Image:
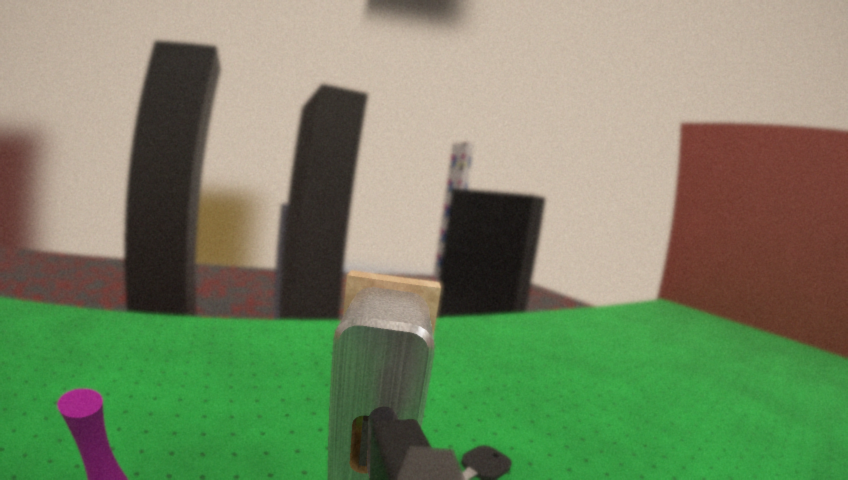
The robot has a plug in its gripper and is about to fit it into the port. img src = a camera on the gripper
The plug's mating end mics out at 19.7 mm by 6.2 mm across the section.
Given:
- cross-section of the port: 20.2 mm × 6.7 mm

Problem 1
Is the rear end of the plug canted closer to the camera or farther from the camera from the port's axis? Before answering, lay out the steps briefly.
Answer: Tip at (381, 443)
10 mm back along its center line: (390, 471)
If it were straight, that would be at (378, 473)
The difference has a component of 3.6 px closer to the camera
At about 3.48 px/mm, that's 3.6 / 3.48 = 1.0 mm
Its rear end leans asin(1.0 / 10) = 6° that way, so its tip points farther from the camera
Answer: closer
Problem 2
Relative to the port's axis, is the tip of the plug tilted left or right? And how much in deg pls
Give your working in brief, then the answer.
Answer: Tip at (381, 443)
10 mm back along its center line: (390, 471)
If it were straight, that would be at (378, 473)
The difference has a component of 12.0 px right
At about 5.16 px/mm, that's 12.0 / 5.16 = 2.3 mm
Its rear end leans asin(2.3 / 10) = 13° that way, so its tip points left
Answer: 13° left
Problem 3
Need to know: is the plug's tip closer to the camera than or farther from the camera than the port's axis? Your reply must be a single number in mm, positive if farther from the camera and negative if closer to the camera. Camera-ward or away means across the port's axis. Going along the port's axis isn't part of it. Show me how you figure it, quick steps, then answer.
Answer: Tip at (381, 443), port at (363, 446)
Gap along the axis ≈ 9.8 mm
Pushed straight in, it lands at (384, 419)
Its miss has a component of 30.2 px closer to the camera
Scale that way ≈ 3.05 px/mm
Offset = 30.2 / 3.05 = 9.9 mm
Answer: -9.9
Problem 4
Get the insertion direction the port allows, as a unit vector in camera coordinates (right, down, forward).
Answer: [-0.04, -0.13, 0.99]
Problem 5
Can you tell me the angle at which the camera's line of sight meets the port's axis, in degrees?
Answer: 40
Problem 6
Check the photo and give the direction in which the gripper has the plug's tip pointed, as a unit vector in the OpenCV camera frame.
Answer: [-0.28, -0.06, 0.96]
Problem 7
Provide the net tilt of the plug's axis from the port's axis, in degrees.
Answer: 15
